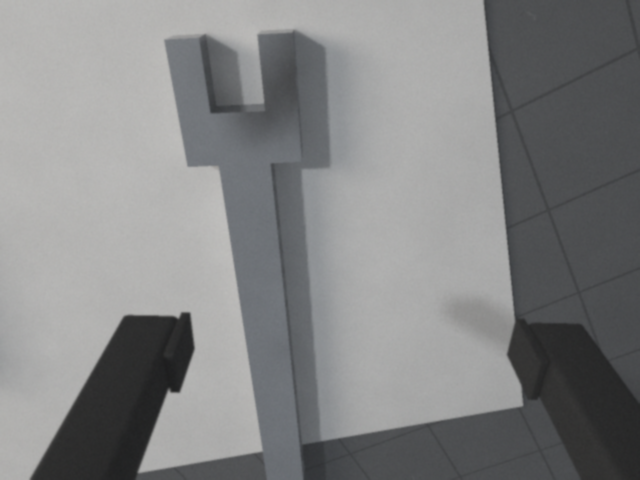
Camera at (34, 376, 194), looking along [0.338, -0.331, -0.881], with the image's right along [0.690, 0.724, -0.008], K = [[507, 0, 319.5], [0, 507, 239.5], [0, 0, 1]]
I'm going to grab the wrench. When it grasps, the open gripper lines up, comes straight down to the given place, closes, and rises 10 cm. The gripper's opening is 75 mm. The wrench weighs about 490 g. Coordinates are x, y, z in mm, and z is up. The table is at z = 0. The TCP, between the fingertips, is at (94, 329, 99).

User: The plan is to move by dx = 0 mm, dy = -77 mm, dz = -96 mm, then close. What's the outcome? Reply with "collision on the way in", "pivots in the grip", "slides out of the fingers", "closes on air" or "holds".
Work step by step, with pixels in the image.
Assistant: Open fingertips: (132, 288) and (297, 291)
Their height above the table: 2 mm
Way in: clear.
The fingers overlap it by 9 mm from their tips.
Width at the pads: 19 mm
Once gripped, the pads press on it head-on.
Weight: about 490 g
Center of mass: (263, 292), 2 mm horizontally from the middle of where it's gripped
The pads can hold that.
Answer: holds
